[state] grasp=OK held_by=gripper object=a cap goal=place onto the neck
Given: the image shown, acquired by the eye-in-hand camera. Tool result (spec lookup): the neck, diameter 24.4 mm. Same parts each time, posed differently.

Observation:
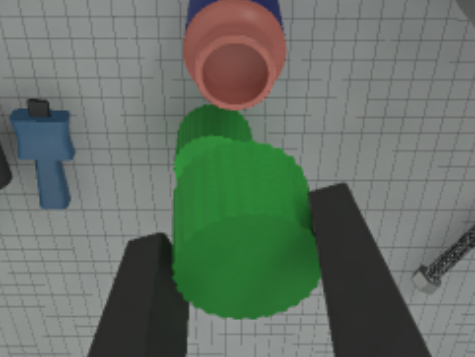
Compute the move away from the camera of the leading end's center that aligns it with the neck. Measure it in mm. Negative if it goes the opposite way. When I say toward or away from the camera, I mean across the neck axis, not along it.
-1.8
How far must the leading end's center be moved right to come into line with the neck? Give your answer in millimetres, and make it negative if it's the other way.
-0.8
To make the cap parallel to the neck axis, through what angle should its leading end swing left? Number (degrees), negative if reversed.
-3
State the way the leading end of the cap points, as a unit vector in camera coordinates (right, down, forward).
[-0.08, -0.67, 0.74]

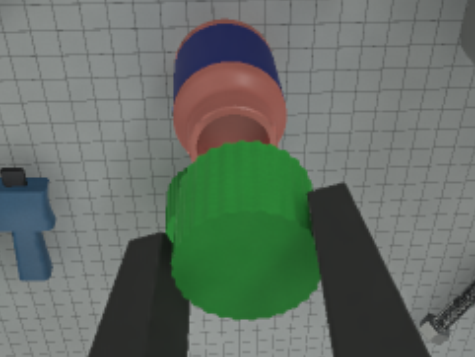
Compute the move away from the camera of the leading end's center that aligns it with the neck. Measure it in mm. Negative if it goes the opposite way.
3.7
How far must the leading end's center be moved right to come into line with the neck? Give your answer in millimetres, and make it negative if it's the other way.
-1.4
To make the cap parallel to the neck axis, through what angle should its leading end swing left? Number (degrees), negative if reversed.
3
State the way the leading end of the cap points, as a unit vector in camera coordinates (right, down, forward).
[-0.02, -0.65, 0.76]

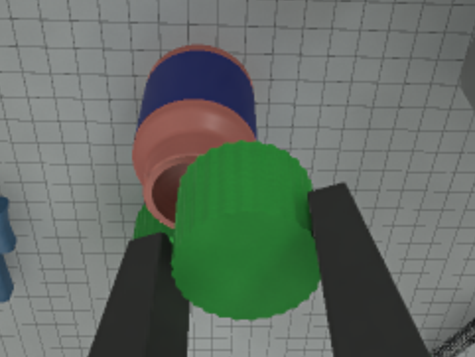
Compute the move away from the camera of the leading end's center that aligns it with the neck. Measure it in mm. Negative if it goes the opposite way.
5.1
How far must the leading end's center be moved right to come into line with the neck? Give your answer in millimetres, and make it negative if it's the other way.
-12.3
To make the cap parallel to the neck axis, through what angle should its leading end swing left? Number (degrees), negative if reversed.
0
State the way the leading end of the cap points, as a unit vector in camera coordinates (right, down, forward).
[-0.02, -0.65, 0.76]

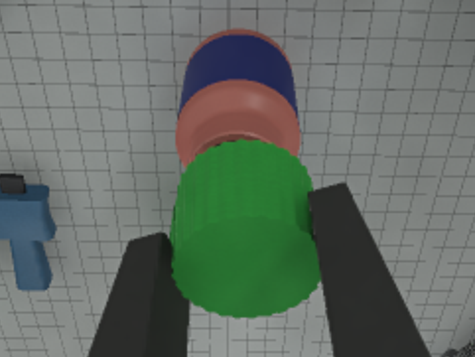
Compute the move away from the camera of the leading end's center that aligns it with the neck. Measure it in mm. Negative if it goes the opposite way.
1.8
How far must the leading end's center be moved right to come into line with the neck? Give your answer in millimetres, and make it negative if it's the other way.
-1.9
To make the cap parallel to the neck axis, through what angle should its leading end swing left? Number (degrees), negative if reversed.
-2
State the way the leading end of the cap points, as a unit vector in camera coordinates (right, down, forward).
[-0.03, -0.69, 0.72]

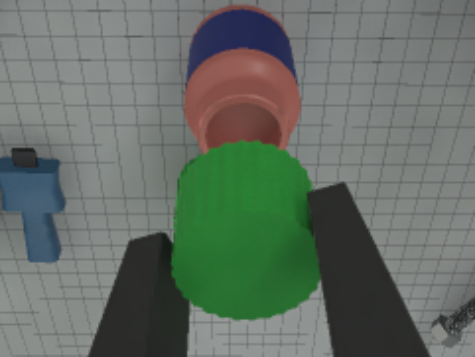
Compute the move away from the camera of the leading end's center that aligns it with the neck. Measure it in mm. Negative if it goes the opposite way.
0.0
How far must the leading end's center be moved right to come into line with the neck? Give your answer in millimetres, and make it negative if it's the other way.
0.0
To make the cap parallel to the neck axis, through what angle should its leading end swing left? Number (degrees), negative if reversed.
0
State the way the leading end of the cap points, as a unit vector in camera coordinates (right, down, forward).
[-0.02, -0.65, 0.76]

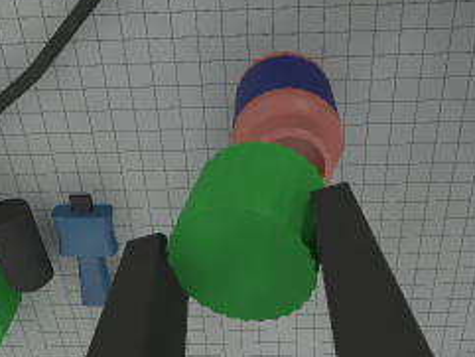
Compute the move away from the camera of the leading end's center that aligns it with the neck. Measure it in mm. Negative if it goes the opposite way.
8.1
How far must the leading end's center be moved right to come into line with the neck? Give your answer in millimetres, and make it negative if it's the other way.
6.9
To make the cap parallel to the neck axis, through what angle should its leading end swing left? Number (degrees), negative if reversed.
12
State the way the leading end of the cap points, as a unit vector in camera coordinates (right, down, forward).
[0.22, -0.62, 0.76]

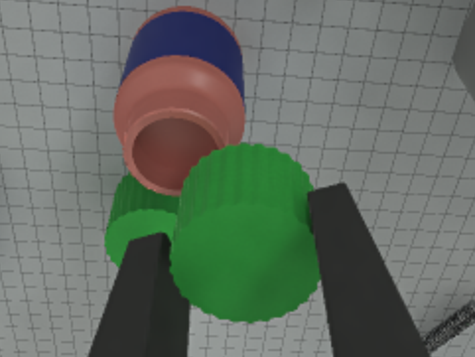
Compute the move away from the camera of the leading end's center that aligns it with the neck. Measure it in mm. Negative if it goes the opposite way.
-7.0
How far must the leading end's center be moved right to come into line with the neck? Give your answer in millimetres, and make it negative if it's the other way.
-17.0
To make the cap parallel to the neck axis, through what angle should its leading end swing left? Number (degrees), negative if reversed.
2
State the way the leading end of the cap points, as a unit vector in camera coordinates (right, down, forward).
[0.02, -0.58, 0.82]

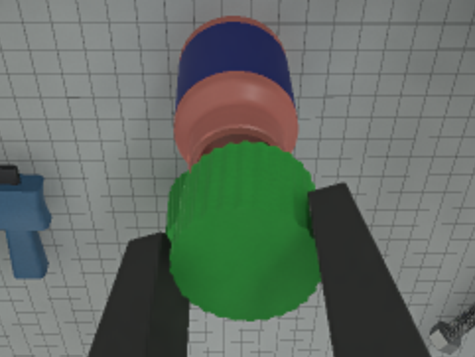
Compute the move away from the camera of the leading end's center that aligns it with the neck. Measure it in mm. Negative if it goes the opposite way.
0.3
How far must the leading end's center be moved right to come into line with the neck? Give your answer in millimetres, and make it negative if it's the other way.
-2.2
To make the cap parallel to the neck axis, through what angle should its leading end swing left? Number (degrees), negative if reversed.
4
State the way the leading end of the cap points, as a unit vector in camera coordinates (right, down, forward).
[0.03, -0.62, 0.79]
